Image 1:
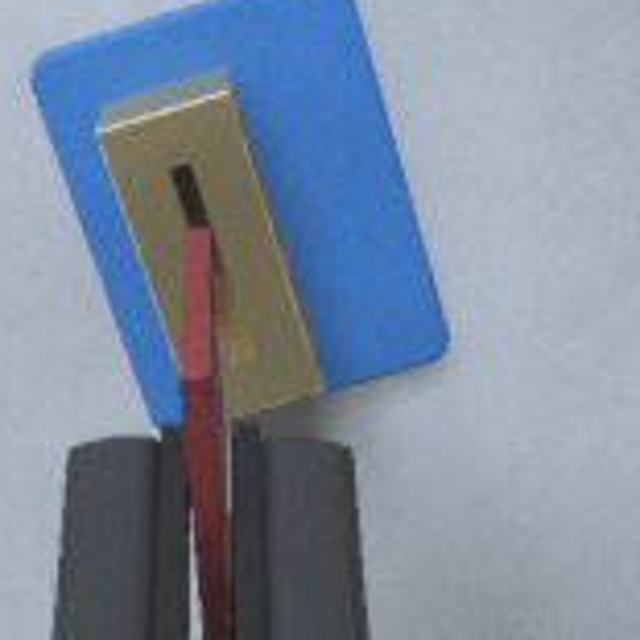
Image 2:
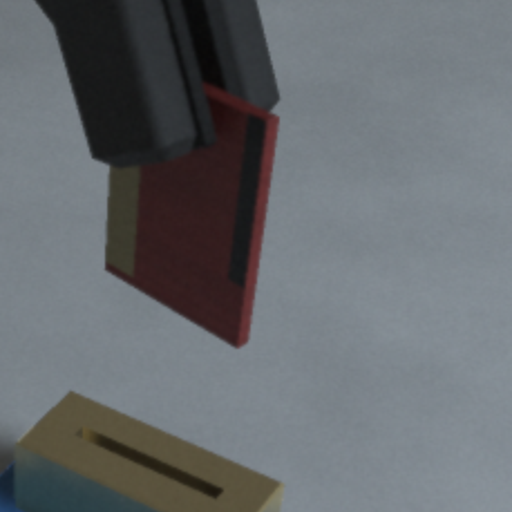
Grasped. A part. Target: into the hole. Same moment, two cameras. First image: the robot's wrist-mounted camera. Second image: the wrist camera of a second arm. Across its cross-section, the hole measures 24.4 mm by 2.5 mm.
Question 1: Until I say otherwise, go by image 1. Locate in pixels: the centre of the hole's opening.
(213, 266)

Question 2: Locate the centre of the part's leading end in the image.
(207, 352)

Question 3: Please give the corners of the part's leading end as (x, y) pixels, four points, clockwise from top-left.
(185, 228), (209, 226), (228, 469), (206, 471)

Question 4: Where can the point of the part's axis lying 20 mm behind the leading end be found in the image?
(208, 454)

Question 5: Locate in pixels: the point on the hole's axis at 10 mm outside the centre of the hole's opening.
(213, 297)

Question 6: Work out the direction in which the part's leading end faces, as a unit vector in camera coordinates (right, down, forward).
[0.00, -0.29, 0.96]

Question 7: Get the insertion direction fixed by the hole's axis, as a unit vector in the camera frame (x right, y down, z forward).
[0.00, -0.29, 0.96]

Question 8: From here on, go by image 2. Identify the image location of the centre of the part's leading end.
(173, 306)

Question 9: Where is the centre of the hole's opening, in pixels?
(147, 461)

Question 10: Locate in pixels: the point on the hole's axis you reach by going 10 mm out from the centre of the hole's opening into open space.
(151, 409)

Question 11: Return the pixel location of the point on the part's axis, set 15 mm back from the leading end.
(182, 208)

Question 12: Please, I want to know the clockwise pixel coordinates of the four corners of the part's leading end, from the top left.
(104, 271), (115, 265), (248, 343), (237, 350)

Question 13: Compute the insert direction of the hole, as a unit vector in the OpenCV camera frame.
[0.01, 0.75, 0.66]

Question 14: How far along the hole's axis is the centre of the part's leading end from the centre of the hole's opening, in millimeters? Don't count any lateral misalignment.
29 mm

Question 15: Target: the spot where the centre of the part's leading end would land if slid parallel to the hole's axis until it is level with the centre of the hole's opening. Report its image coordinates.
(159, 466)

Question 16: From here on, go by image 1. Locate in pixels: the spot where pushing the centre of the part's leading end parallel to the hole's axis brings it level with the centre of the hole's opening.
(207, 250)

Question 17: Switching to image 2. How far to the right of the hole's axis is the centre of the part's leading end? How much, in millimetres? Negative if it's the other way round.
2

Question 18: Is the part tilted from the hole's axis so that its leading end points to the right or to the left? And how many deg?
0 degrees

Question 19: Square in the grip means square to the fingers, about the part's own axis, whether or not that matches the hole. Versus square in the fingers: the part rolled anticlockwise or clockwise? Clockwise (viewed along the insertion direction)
Anticlockwise

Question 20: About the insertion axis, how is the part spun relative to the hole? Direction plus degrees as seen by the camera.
CW 13°

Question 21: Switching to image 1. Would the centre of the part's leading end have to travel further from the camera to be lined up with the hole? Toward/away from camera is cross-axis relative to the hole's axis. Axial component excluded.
Yes

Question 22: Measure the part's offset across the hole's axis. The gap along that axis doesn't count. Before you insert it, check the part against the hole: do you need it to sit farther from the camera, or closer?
Farther
